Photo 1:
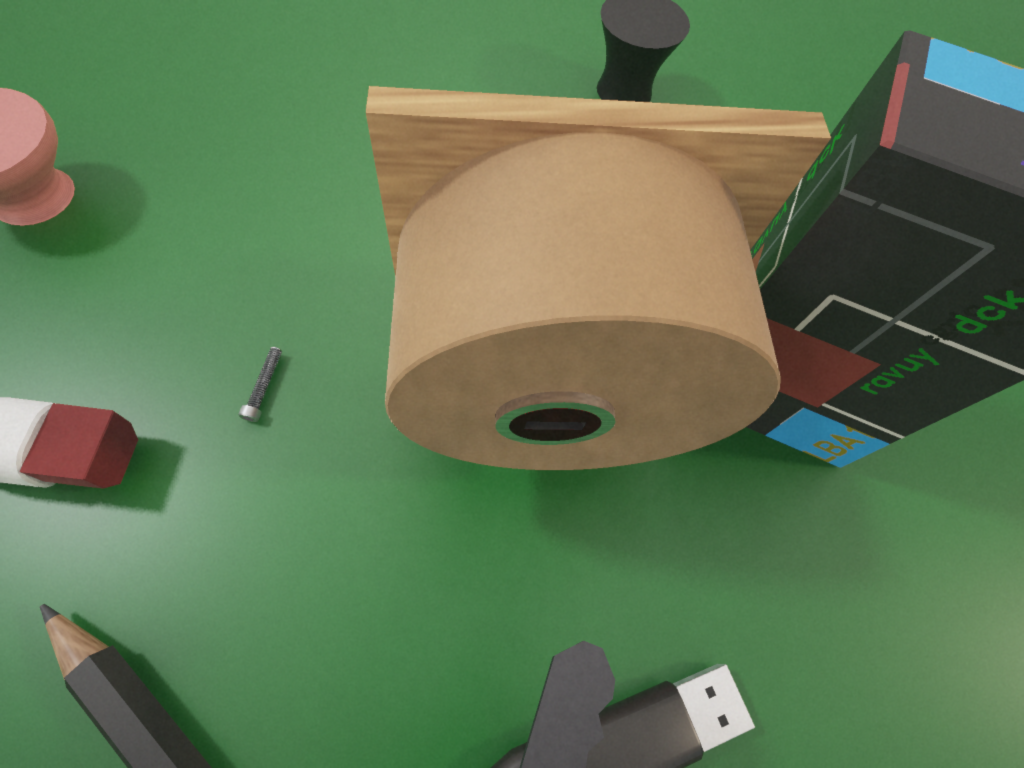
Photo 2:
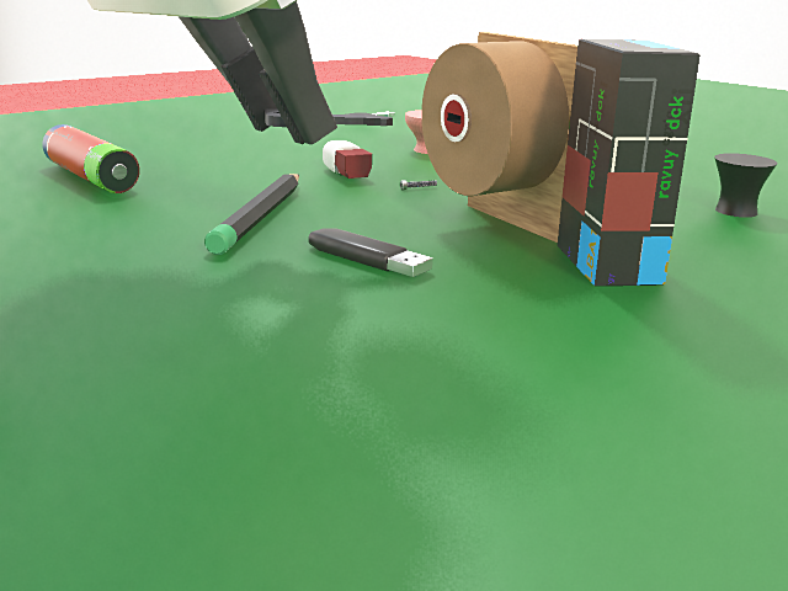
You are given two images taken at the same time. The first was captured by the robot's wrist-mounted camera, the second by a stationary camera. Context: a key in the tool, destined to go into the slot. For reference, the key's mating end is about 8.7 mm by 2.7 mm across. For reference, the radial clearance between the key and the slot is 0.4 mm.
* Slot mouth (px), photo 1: (555, 425)
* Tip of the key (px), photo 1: (591, 645)
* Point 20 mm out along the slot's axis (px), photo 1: (561, 555)
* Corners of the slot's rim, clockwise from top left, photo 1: (526, 421), (586, 422), (582, 429), (524, 429)
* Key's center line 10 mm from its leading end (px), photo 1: (569, 727)
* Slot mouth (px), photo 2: (454, 118)
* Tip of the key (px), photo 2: (392, 121)
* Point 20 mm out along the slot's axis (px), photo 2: (413, 121)
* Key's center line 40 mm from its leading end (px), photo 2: (287, 117)
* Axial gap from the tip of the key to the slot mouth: 31.7 mm
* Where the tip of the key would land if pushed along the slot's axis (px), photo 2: (458, 115)
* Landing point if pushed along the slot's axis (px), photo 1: (576, 422)

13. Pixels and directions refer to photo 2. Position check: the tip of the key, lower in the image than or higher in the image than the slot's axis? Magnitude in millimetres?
Higher, 0.9 mm

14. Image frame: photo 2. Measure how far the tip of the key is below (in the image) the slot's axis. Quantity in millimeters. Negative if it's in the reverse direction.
-0.9

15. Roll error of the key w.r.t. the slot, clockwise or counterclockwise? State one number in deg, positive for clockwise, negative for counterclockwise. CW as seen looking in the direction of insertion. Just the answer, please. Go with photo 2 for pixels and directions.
-3

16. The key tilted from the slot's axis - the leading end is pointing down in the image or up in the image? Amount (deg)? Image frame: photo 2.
Down, 6 deg

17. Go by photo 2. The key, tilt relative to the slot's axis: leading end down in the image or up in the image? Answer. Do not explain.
Down

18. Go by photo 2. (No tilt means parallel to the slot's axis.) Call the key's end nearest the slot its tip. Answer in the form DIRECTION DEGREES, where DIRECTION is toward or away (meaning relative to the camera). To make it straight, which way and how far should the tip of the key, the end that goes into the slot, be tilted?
away 20

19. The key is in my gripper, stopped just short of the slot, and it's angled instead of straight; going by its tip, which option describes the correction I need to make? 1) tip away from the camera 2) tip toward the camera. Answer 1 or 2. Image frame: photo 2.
1

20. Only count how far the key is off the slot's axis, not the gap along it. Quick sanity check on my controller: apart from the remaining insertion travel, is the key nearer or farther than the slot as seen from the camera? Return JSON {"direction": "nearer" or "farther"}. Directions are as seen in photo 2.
{"direction": "nearer"}

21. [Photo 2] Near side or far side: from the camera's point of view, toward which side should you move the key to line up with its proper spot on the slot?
Far side
